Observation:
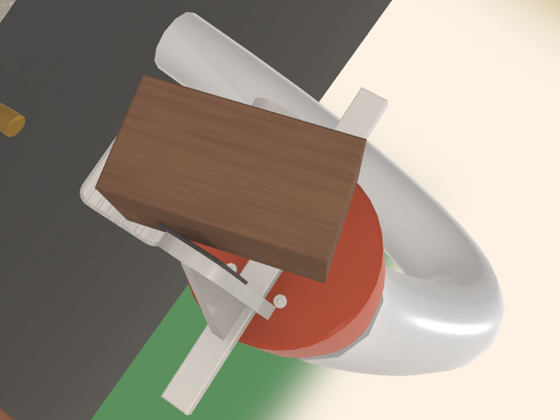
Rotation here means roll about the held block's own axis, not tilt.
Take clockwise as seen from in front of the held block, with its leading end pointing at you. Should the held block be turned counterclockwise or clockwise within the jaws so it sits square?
Clockwise
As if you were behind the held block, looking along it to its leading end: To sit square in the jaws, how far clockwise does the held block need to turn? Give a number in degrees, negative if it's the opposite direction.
-15
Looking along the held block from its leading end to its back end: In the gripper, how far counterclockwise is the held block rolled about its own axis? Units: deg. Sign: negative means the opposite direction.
15
